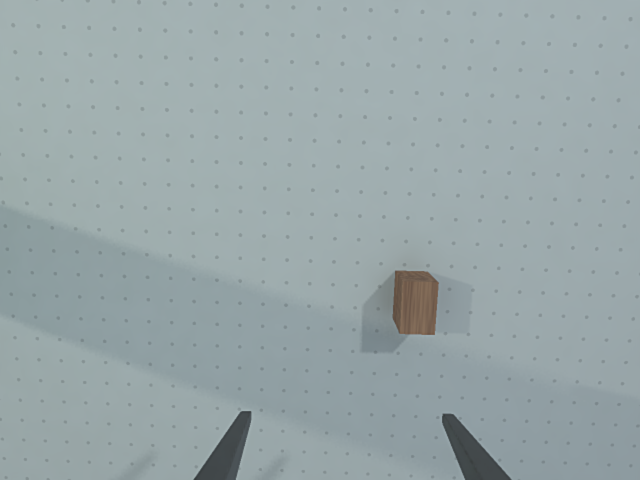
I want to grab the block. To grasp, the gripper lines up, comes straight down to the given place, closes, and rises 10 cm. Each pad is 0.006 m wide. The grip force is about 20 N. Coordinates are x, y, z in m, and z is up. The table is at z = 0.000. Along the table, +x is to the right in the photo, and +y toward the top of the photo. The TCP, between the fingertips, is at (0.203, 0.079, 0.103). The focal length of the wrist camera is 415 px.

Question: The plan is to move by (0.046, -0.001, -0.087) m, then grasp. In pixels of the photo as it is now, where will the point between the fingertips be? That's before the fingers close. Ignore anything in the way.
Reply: (411, 340)

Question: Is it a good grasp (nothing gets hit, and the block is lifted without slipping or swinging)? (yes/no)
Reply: no
